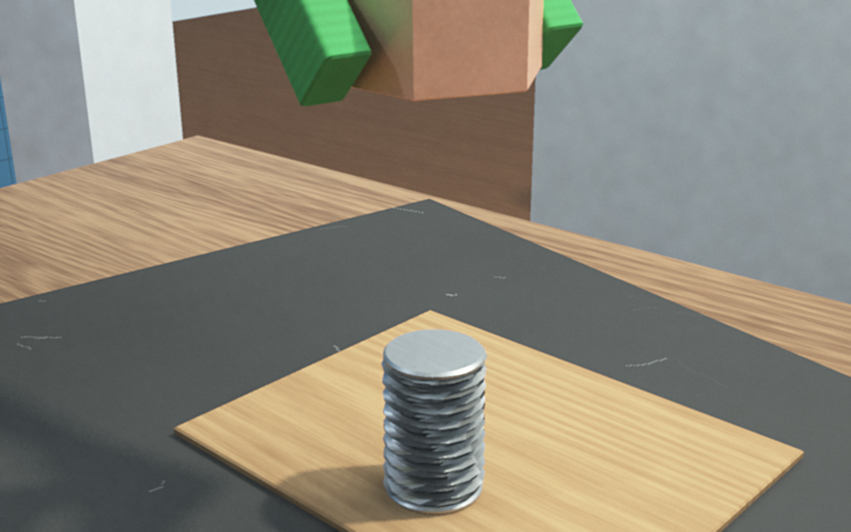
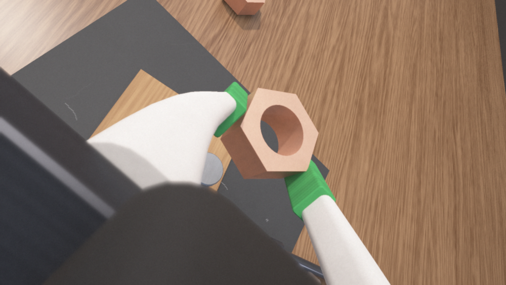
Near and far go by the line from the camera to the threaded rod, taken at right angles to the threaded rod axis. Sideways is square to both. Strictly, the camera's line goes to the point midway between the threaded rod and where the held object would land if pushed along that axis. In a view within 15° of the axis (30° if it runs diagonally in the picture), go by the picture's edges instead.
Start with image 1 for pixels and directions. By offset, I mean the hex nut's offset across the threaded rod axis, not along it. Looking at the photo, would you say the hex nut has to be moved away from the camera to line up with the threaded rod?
Yes
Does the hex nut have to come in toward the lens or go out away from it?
out
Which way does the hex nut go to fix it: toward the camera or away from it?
Away from the camera, 1.8 mm.
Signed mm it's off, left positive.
-0.9 mm
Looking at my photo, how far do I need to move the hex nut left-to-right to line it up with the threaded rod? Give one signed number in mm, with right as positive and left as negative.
-0.9 mm
